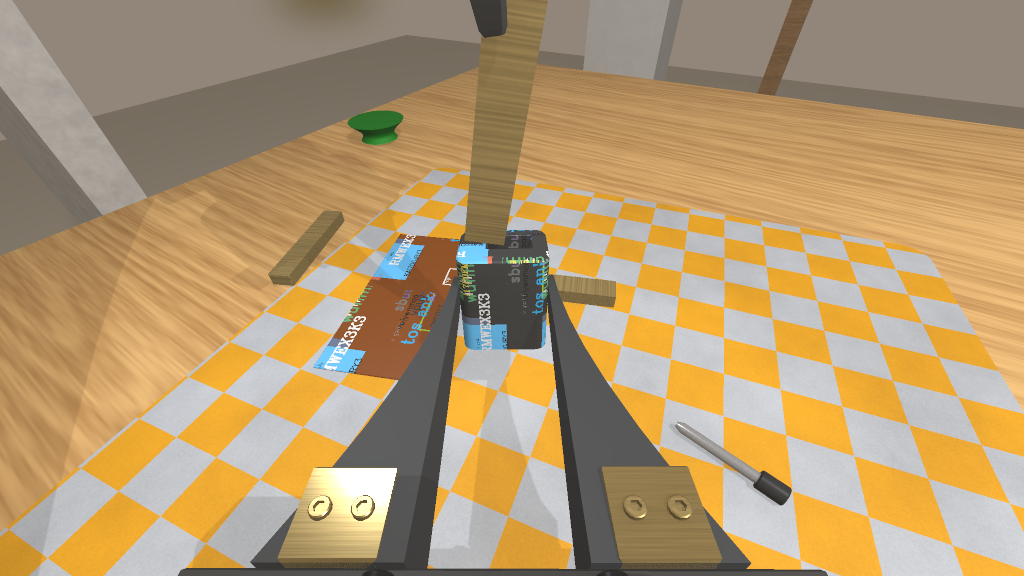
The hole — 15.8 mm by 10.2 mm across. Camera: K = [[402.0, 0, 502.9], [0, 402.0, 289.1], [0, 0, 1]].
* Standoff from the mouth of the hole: 0.0021 m
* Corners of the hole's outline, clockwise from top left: [487, 235], [530, 234], [532, 247], [486, 248]
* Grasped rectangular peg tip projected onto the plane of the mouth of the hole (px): [485, 241]
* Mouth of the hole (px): [509, 241]
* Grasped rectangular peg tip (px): [484, 235]
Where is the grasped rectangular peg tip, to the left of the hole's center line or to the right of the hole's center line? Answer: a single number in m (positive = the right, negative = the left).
-0.0086
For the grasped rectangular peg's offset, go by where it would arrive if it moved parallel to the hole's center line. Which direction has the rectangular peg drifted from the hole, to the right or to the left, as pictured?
It has drifted to the left.
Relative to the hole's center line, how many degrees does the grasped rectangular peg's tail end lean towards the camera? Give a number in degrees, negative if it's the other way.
14
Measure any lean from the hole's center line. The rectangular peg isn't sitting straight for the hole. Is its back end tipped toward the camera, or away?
Toward
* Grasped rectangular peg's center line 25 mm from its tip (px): [492, 174]
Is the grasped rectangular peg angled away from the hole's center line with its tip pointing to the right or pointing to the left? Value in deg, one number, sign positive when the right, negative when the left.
-9
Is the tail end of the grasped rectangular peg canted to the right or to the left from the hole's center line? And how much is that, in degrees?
9° right
